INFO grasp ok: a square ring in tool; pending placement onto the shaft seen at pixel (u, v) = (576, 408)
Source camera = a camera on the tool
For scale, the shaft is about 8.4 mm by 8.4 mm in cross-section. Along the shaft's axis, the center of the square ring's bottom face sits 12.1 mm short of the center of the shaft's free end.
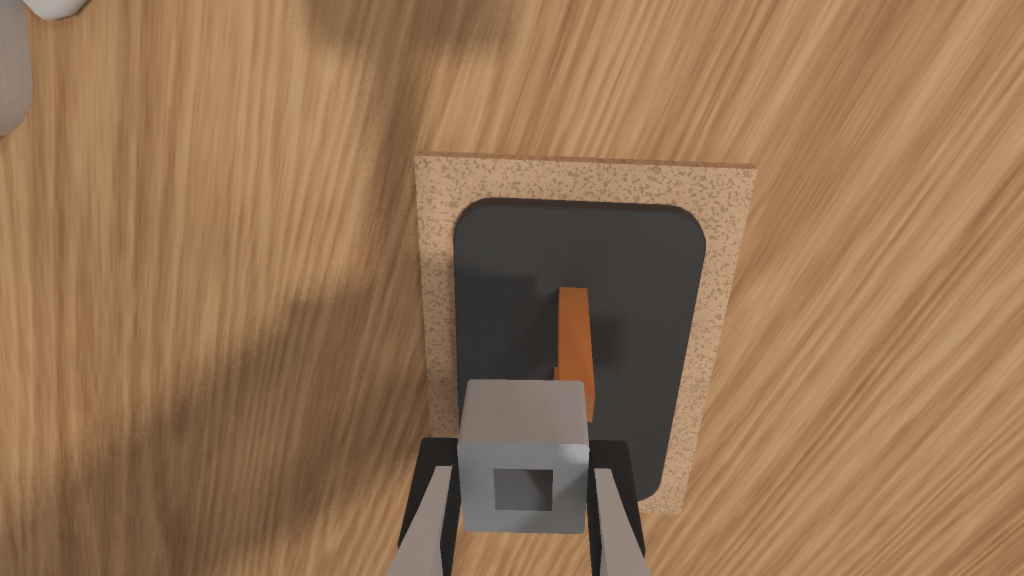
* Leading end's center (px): (525, 423)
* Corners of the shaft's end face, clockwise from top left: (559, 393), (594, 395), (592, 422), (557, 420)
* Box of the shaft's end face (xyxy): [557, 393, 594, 422]
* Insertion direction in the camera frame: [0.06, -0.51, 0.86]
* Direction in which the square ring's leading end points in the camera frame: [0.04, -0.50, 0.86]
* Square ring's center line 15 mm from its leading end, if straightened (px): (522, 474)
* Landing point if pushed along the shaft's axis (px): (528, 388)
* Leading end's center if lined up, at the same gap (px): (577, 444)
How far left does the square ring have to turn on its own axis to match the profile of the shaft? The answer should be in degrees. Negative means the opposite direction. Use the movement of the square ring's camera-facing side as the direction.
-2
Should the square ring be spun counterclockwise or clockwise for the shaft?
Clockwise
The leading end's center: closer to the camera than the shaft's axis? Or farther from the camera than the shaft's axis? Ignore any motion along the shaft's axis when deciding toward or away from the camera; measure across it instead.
Closer
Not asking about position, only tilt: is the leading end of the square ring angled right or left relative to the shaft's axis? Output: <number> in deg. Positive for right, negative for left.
-1
